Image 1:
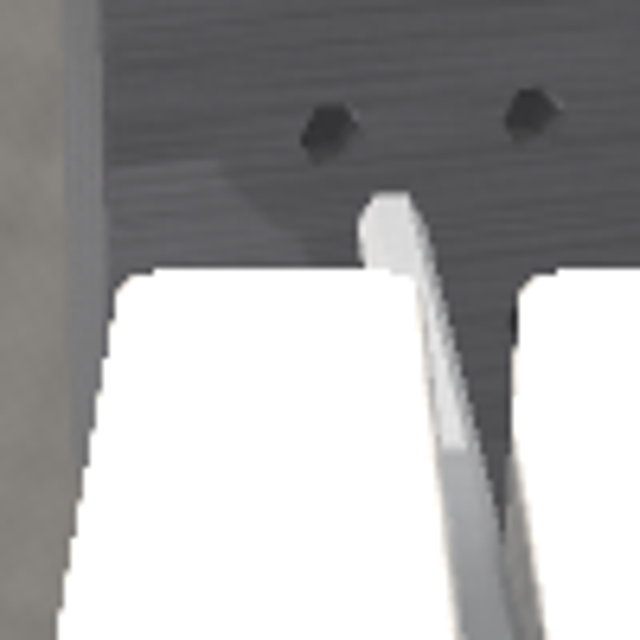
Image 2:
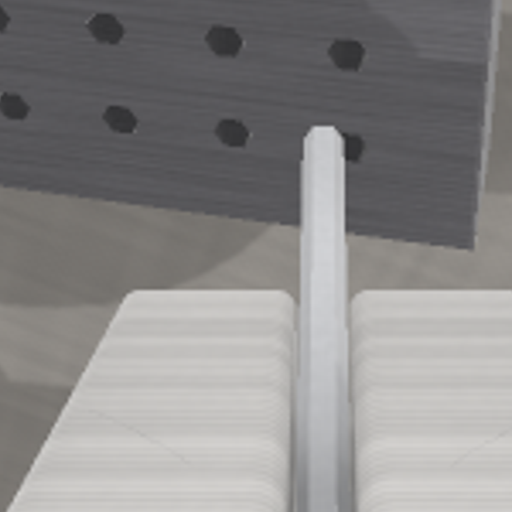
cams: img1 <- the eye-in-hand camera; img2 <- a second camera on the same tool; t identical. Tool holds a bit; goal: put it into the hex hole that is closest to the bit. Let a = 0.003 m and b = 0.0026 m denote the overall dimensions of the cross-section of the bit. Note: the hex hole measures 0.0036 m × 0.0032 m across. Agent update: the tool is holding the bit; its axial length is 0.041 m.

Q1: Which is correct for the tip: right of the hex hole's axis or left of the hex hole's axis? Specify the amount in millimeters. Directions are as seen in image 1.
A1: 0.3 mm left
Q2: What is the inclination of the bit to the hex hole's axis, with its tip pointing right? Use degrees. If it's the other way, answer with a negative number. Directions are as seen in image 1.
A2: 12
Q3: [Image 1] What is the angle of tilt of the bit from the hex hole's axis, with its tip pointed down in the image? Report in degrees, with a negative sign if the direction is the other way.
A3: -1
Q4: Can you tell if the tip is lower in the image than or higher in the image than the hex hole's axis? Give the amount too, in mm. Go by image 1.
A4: 0.4 mm lower
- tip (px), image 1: (390, 223)
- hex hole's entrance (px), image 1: (333, 137)
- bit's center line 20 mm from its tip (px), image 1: (432, 428)
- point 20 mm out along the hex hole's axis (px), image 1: (457, 286)
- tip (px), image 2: (323, 138)
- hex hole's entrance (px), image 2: (347, 54)
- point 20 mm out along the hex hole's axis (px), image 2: (293, 221)
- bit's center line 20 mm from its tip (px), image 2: (323, 346)
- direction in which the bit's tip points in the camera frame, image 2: [0.00, -0.59, 0.81]
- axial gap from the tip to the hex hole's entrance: 11.3 mm
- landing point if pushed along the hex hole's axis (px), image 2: (351, 51)
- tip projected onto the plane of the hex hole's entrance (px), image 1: (327, 145)
